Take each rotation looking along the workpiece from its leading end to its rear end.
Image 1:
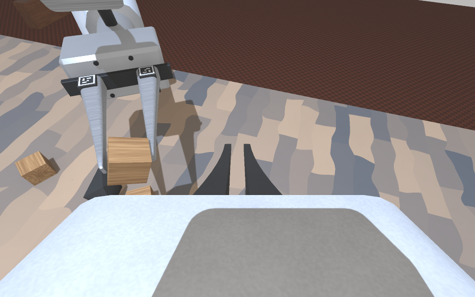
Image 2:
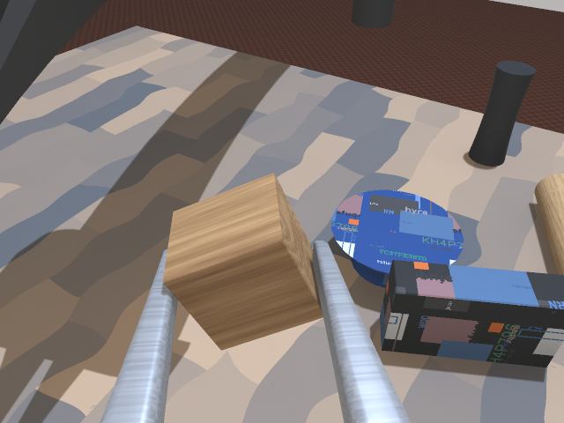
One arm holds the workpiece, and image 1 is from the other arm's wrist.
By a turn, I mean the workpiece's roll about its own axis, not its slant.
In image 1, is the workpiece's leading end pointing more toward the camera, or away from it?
Toward
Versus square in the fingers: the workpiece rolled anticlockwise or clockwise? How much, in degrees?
23 deg clockwise
